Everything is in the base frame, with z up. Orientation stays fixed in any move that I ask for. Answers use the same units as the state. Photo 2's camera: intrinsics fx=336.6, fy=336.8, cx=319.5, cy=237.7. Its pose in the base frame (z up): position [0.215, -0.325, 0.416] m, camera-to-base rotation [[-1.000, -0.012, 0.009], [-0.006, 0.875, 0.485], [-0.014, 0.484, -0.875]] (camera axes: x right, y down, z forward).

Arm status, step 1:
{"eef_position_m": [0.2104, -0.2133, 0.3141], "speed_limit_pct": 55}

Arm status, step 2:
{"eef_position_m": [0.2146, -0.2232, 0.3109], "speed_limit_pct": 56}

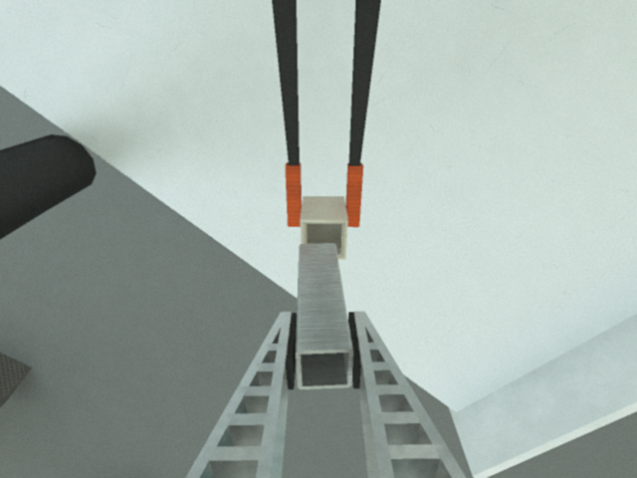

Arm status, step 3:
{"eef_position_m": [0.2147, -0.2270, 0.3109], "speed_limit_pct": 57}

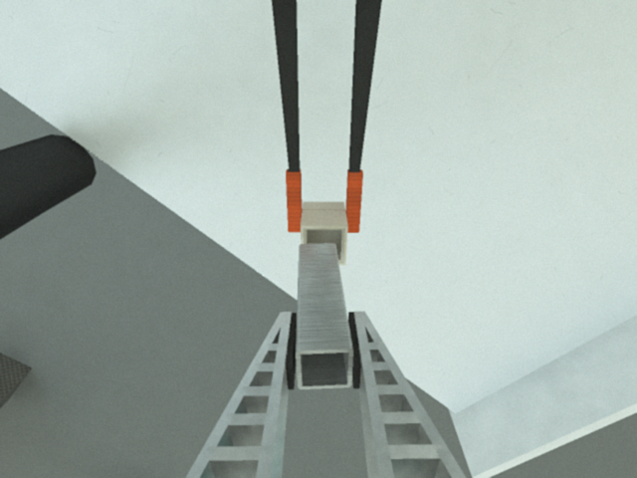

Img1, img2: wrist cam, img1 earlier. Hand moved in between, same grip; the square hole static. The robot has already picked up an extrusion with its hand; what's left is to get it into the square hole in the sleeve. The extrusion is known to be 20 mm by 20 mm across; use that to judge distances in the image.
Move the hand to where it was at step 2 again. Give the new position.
[0.2146, -0.2232, 0.3109]
